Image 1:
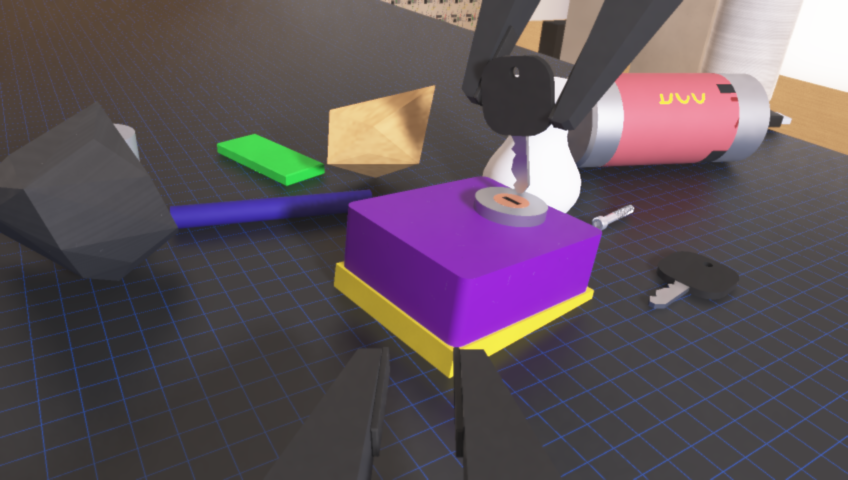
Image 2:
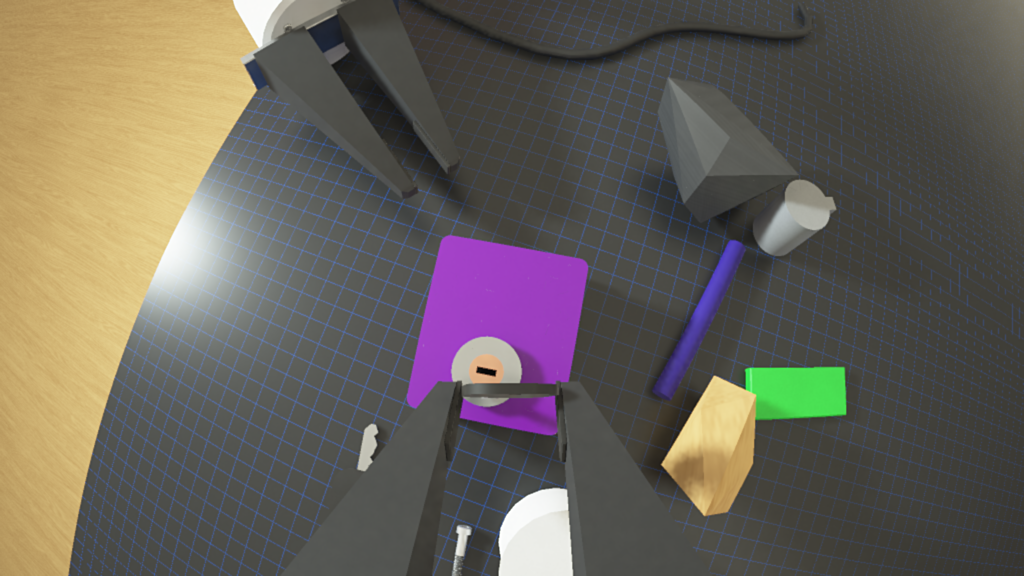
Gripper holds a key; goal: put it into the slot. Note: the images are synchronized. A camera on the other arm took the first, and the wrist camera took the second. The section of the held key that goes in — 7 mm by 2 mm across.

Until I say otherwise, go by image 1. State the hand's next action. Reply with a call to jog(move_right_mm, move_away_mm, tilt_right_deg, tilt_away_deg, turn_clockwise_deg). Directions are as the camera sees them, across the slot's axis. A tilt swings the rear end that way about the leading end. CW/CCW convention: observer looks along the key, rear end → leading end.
jog(-2.8, -8.8, 13, -3, 11)
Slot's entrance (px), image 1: [511, 200]
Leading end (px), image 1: [521, 192]
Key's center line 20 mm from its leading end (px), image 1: [518, 139]
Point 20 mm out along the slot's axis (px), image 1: [522, 147]
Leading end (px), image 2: [489, 396]
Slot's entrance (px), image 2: [486, 371]
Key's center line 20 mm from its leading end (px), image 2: [499, 393]
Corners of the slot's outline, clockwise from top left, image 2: [477, 366], [497, 370], [495, 376], [475, 372]
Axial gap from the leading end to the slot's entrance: 0.4 mm
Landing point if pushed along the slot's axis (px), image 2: [489, 396]
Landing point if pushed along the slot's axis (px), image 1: [520, 193]
